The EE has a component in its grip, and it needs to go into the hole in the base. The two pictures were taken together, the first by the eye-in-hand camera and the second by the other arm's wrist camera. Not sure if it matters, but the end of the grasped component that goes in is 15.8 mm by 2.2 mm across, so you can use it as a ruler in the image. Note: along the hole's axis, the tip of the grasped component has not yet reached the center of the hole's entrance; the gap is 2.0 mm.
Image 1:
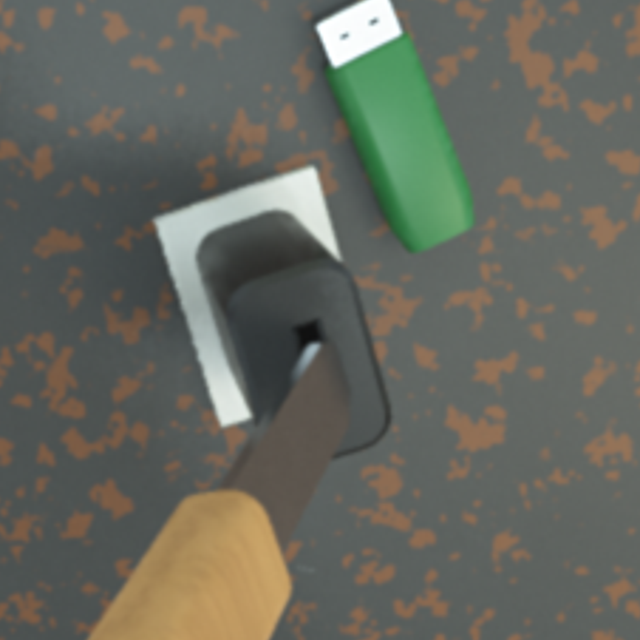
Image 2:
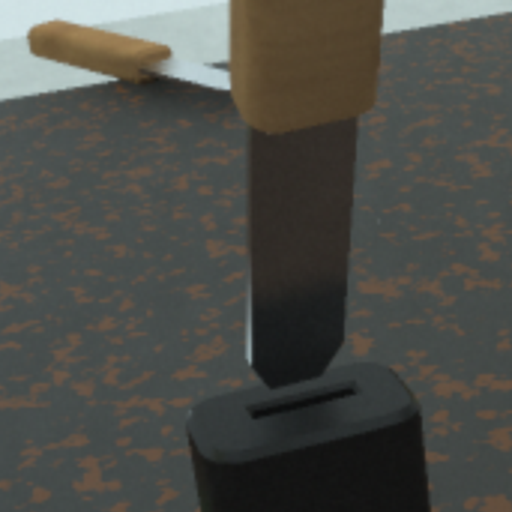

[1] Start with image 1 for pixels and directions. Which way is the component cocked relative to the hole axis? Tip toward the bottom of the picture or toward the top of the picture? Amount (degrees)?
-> Up, 8.9°
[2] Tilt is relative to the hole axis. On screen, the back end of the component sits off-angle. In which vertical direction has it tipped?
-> Down
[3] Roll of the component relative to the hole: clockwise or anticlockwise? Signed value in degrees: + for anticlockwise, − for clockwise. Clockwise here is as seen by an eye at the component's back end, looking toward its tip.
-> 1.9
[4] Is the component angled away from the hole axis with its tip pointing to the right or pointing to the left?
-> Right
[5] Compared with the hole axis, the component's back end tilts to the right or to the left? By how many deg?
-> Left, 24.5°
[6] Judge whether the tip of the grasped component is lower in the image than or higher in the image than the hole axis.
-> Higher
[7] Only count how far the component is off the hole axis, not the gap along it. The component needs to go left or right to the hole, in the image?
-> Left
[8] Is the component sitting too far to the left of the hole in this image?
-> No
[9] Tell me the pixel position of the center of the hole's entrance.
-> (320, 371)
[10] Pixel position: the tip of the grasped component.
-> (340, 366)
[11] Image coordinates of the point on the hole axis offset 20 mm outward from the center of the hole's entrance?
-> (344, 407)
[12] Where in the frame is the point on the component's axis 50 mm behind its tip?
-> (259, 506)
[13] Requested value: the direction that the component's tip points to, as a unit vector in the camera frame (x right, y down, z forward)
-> [0.41, -0.44, 0.80]
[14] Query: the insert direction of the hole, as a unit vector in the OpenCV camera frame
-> [0.00, -0.32, 0.95]
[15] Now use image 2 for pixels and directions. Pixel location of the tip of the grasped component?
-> (294, 381)
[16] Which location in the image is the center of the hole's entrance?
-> (304, 399)
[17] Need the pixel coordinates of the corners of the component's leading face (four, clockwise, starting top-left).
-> (268, 385), (318, 372), (320, 376), (270, 390)
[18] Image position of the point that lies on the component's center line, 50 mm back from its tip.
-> (301, 162)
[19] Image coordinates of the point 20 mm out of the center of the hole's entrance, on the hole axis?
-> (288, 288)
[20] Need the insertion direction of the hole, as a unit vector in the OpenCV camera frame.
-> [0.10, 0.90, 0.43]
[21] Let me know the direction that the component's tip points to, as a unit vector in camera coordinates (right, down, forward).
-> [-0.05, 0.64, 0.77]
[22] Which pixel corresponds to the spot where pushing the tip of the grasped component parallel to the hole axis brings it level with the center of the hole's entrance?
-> (296, 392)
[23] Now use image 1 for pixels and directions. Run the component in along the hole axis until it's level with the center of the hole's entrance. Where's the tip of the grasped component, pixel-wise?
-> (337, 363)
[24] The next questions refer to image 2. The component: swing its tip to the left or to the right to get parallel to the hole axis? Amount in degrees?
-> Right, 6.1°
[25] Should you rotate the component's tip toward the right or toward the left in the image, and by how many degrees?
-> Toward the right, 6.1°
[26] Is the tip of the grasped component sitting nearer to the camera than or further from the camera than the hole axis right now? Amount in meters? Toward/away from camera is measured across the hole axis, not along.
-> Further, 0.003 m
